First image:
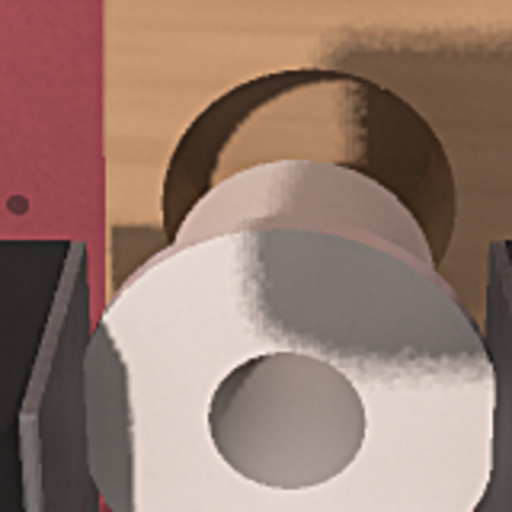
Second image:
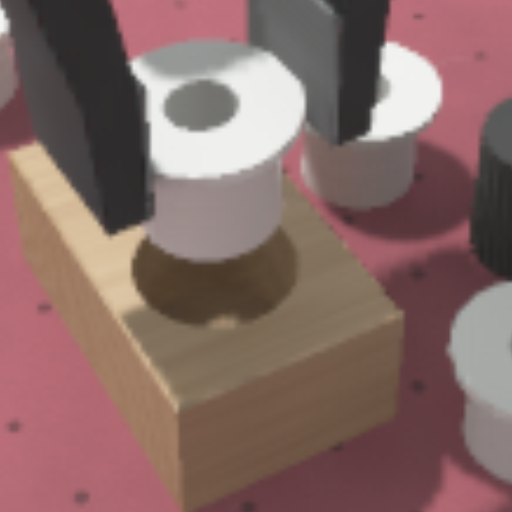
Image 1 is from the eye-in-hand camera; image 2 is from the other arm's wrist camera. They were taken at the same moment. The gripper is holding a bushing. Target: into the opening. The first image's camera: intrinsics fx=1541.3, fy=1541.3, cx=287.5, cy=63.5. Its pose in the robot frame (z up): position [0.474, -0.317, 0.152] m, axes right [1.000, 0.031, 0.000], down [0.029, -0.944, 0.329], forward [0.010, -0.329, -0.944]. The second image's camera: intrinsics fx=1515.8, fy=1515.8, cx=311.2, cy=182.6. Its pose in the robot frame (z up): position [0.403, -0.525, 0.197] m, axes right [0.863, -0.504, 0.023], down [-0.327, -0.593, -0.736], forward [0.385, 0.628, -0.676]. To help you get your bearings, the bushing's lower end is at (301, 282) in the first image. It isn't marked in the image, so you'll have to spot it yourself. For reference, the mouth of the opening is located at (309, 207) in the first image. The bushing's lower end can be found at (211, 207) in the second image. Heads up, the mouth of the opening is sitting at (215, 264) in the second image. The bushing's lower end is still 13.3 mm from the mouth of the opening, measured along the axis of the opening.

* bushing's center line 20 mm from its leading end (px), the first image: (287, 416)
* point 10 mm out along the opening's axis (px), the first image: (310, 257)
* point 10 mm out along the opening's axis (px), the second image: (214, 219)
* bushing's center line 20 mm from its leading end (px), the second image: (201, 108)
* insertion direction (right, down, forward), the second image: [-0.02, 0.74, 0.68]
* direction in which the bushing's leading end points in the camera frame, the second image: [0.02, 0.71, 0.70]
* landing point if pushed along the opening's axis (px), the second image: (213, 269)
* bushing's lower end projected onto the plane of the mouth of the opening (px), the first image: (299, 214)
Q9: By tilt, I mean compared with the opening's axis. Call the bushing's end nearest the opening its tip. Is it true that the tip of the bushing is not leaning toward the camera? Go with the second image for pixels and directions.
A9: Yes
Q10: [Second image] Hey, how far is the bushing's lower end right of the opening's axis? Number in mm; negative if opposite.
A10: -0.4
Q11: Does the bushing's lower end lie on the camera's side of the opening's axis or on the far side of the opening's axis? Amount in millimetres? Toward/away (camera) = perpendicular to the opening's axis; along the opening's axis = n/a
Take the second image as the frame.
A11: camera's side, 0.9 mm
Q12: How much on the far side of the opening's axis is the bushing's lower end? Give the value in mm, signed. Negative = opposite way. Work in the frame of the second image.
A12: -0.9
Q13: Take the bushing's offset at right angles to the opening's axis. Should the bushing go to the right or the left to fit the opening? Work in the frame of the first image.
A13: It should go to the right.
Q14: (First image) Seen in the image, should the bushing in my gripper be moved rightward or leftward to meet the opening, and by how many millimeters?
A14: Rightward, 0.8 mm
